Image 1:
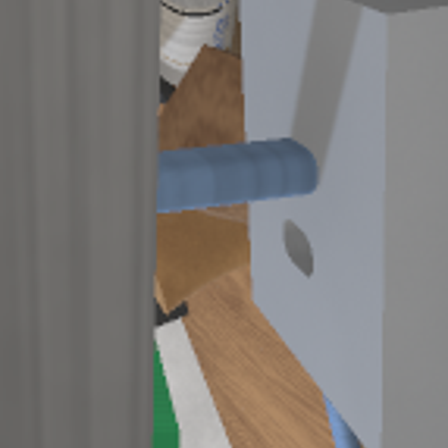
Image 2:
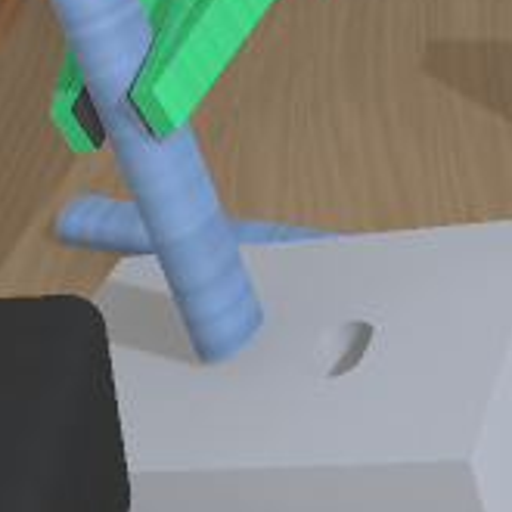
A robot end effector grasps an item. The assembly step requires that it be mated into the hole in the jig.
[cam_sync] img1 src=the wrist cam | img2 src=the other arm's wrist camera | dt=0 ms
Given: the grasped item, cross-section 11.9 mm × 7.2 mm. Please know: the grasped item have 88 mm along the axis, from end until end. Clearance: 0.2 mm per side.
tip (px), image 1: (298, 165)
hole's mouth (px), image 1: (297, 247)
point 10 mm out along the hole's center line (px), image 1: (239, 258)
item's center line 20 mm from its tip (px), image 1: (176, 179)
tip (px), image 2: (232, 337)
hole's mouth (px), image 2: (338, 348)
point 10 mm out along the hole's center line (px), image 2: (316, 280)
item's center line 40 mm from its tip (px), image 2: (115, 47)
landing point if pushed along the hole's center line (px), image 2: (234, 342)
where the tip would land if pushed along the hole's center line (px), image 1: (303, 164)
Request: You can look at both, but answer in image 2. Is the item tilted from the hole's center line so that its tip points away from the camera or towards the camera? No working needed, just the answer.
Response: towards
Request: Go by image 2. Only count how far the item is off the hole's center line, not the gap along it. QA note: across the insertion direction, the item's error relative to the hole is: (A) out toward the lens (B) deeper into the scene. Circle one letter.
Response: B
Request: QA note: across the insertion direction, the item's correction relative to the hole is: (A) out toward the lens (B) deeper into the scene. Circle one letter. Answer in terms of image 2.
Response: A
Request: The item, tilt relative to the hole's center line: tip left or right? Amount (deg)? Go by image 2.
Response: right, 2 degrees
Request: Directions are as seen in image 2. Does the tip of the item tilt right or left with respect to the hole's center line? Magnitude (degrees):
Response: right, 2 degrees
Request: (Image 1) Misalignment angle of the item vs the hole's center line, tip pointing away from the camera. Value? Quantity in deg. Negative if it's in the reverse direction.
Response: 7
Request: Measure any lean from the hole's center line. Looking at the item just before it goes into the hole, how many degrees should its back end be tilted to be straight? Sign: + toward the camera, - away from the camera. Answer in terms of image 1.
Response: -7°
